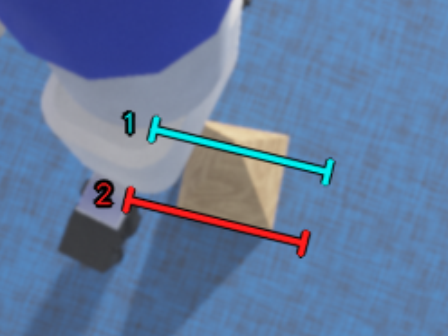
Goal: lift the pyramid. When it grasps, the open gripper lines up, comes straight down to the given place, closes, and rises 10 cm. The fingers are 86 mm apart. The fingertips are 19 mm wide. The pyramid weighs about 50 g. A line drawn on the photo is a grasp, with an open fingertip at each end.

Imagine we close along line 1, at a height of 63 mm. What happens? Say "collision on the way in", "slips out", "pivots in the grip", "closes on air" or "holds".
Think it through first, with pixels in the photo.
Open fingertips: (153, 129) and (327, 172)
Way in: clear.
The fingers overlap it by 15 mm from their tips.
Width at the pads: 12 mm
Once gripped, the pads press on it about 20° from head-on.
Weight: about 50 g
Center of mass: (233, 167), 0 mm horizontally from the middle of where it's gripped
The pads can hold that.
Answer: holds
